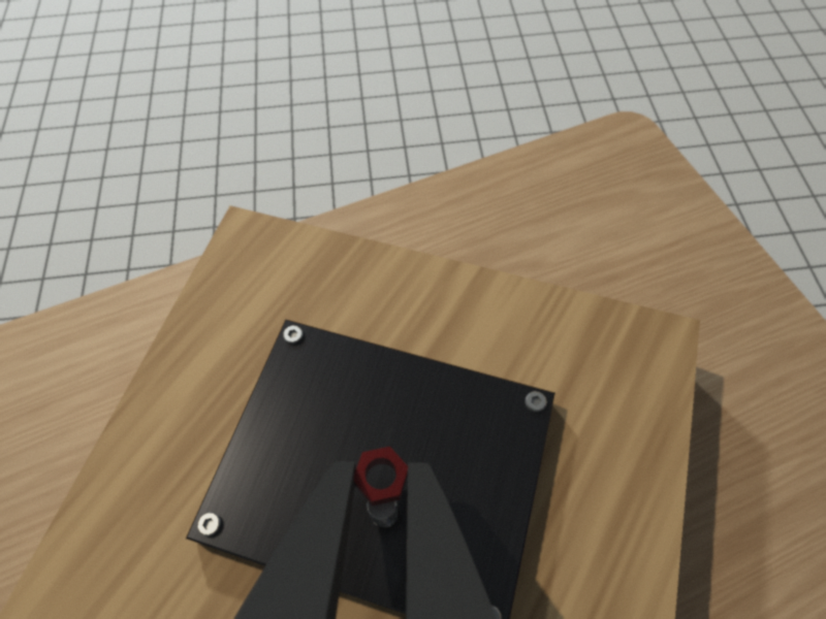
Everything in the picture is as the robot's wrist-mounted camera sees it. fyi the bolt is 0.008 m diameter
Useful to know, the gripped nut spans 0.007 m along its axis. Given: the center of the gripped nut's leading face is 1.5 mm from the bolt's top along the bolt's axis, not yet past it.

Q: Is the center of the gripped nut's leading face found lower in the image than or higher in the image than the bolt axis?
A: higher

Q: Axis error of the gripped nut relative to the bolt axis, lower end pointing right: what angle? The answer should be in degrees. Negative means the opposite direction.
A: -1.6

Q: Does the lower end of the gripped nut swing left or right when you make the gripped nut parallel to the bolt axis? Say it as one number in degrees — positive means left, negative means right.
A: -1.6

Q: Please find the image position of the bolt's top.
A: (381,504)

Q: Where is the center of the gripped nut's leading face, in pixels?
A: (381,479)

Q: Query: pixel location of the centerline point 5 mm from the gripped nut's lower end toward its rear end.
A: (380,474)

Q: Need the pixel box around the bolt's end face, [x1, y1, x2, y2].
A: [367, 489, 395, 519]

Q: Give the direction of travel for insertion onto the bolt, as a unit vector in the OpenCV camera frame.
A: [0.02, 0.47, 0.88]

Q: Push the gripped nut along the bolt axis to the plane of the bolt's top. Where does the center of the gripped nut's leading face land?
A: (381,480)

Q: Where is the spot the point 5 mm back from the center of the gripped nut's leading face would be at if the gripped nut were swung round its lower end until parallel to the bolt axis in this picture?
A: (380,475)
